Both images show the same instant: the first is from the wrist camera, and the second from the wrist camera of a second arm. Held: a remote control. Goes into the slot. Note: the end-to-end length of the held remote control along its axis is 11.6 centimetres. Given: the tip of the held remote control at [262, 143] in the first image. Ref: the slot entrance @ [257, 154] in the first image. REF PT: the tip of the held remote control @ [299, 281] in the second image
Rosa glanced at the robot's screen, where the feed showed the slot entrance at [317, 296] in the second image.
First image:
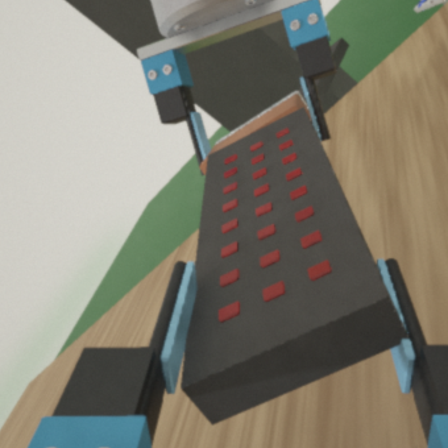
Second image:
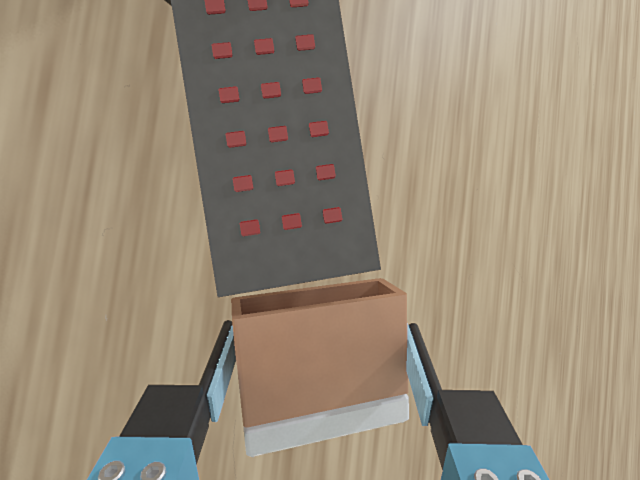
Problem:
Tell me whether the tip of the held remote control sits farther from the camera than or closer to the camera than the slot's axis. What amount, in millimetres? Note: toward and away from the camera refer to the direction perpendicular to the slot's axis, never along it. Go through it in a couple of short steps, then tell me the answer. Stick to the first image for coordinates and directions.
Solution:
The first image: tip at [262, 143], slot at [257, 154]
The second image: tip at [299, 281], slot at [317, 296]
Let g be the gap along the axis, d the offset away from the first image's camera, and s the offset to the right in the first image
s ≈ 0.2 mm
In the first image it looks -4.7 mm out along the axis: 0.3 g + 0.95 d = -4.7
In the second image it looks 4.6 mm out along the axis: 0.95 g + 0.25 d + 0.21 s = 4.6
Solving: g = 6.7 mm, d = -7.0 mm
=> 7.0 mm closer
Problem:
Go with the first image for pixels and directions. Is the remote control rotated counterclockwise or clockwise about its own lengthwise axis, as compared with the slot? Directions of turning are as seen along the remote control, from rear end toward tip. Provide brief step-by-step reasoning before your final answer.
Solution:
Across its tip, its midline runs from [215, 167] to [310, 119]
Matched to the slot, that would run from [218, 171] to [307, 114]
So it's rolled about 6° clockwise
=> clockwise
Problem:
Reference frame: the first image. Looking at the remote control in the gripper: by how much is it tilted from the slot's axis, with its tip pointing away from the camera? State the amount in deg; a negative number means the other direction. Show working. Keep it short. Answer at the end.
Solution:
Tip at [262, 143]
50 mm back along its center line: [270, 201]
If it were straight, that would be at [247, 184]
The difference has a component of 9.8 px farther from the camera
At about 2.88 px/mm, that's 9.8 / 2.88 = 3.4 mm
Its rear end leans asin(3.4 / 50) = 4° that way, so its tip points closer to the camera
=> -4
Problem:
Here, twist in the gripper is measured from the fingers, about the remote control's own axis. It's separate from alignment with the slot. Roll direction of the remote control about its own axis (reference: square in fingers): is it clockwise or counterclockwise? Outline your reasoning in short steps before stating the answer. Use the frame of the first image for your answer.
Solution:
Across its tip, its midline runs from [215, 167] to [310, 119]
Square in the fingers, that would run from [208, 146] to [315, 140]
So it's rolled about 26° counterclockwise
=> counterclockwise
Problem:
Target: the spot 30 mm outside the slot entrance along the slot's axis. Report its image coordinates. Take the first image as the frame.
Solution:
[249, 176]
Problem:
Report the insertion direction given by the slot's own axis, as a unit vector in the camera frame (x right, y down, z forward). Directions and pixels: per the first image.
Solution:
[0.08, -0.28, 0.96]
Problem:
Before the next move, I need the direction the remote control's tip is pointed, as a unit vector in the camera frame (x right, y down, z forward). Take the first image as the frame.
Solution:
[-0.07, -0.40, 0.91]
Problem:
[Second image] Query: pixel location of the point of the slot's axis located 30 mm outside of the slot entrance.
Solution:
[311, 197]
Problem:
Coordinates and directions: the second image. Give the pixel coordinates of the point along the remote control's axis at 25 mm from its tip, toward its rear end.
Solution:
[286, 195]
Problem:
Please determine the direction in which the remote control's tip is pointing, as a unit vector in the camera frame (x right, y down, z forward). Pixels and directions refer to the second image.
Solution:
[0.16, 0.99, 0.00]
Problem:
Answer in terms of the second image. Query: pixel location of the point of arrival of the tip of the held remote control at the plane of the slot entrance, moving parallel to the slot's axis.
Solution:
[301, 302]
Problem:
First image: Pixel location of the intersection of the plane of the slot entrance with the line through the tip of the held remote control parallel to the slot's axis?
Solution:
[263, 139]
